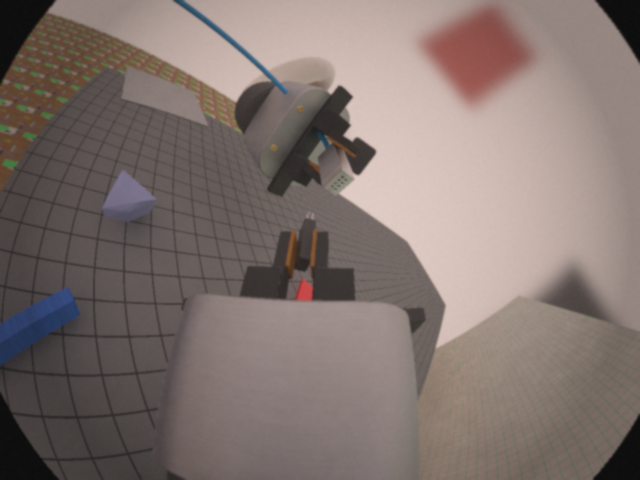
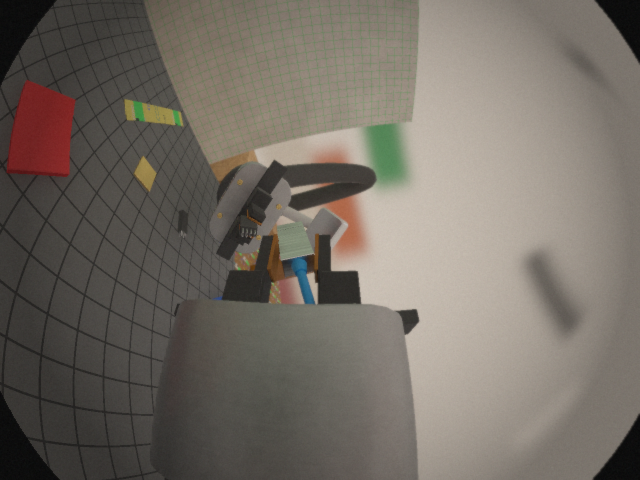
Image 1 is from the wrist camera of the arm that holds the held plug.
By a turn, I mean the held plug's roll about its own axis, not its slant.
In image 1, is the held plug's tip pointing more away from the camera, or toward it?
Away
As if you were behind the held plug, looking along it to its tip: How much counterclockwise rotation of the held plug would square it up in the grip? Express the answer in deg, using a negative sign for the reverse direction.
22.8
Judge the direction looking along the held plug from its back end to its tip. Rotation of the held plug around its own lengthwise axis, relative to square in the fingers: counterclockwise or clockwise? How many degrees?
22.8° clockwise
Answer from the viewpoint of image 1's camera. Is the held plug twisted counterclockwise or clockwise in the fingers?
Clockwise
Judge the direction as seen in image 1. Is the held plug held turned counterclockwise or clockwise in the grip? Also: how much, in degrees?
22.8° clockwise
